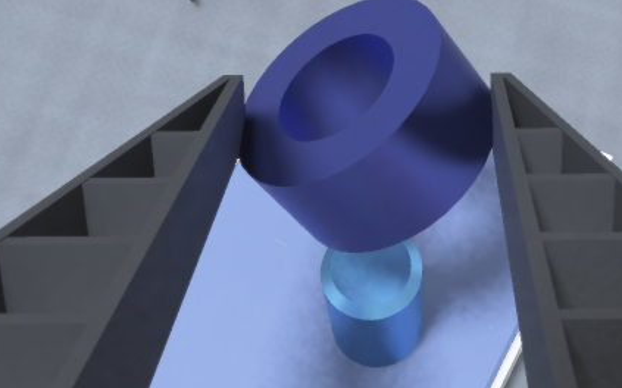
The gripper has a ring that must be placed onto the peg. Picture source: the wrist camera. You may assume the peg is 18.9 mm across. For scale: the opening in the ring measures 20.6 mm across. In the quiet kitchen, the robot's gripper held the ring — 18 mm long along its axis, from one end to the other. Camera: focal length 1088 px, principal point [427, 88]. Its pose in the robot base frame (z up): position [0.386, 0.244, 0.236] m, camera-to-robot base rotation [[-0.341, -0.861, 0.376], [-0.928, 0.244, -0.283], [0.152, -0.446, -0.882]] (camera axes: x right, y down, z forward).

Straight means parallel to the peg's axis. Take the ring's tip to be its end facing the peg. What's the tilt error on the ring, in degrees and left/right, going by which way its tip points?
29° right
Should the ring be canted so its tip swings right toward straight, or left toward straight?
Left
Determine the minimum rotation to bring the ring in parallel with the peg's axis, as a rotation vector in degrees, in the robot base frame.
[24, -23, 0]
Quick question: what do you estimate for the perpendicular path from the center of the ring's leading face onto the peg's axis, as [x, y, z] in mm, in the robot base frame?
[-2.4, 6.8, -0.5]
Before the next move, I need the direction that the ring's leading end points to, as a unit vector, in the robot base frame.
[-0.49, -0.48, -0.73]
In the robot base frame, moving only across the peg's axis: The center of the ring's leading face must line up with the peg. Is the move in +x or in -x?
-x
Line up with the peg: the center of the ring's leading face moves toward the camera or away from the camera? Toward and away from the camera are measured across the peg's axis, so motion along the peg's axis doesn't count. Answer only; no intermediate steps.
toward
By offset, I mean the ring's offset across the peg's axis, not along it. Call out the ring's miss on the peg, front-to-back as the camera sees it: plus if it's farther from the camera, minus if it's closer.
+4.0 mm
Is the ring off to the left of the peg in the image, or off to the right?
It's off to the right.
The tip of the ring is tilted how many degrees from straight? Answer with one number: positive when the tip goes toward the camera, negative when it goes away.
+18°
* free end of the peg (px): [370, 266]
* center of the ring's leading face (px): [396, 155]
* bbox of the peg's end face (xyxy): [330, 229, 411, 305]
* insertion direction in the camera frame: [0.00, 0.52, 0.85]
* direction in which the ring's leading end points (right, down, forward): [0.50, 0.63, 0.60]
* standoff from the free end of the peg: 34.8 mm
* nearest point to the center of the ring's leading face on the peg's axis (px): [360, 181]
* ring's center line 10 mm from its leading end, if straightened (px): [394, 124]
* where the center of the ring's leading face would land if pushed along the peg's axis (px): [401, 243]
